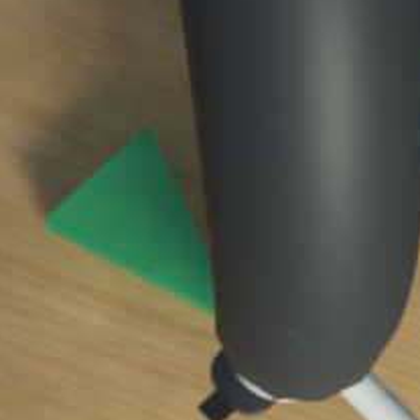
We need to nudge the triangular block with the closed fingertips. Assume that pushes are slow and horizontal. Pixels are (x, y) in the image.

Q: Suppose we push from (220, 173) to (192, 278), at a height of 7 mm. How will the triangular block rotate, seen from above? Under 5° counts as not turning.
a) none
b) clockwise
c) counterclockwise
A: b
